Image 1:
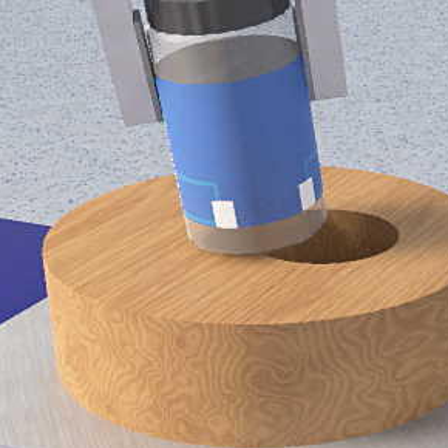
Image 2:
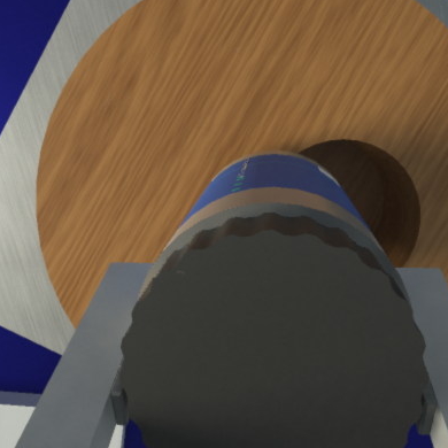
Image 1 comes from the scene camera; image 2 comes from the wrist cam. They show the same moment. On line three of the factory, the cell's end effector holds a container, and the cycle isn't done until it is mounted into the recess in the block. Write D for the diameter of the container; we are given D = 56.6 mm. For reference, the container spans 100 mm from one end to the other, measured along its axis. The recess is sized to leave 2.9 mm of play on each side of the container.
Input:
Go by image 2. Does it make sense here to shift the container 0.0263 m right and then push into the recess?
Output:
Not yet. Tilt the container's back end 7 degrees right and 3 degrees toward the top of the picture, pivoting on its leading end. Then make that move, and push it straight in.
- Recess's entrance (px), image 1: (323, 235)
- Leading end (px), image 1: (258, 227)
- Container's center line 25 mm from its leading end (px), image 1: (248, 169)
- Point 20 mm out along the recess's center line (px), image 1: (322, 188)
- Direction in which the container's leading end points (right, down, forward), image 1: [0.10, 0.84, 0.53]
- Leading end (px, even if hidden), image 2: (273, 226)
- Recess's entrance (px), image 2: (341, 221)
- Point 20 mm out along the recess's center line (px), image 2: (355, 233)
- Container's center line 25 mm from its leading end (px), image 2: (273, 247)
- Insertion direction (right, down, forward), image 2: [-0.08, -0.16, 0.98]
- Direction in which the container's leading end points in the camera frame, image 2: [0.04, -0.22, 0.98]
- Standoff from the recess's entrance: 0.0045 m
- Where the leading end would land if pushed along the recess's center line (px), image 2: (272, 223)
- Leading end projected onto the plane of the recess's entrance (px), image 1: (258, 237)

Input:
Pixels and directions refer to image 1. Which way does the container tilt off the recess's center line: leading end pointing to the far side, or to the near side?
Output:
Far side

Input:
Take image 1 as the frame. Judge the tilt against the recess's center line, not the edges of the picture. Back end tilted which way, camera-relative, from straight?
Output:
Toward the camera.
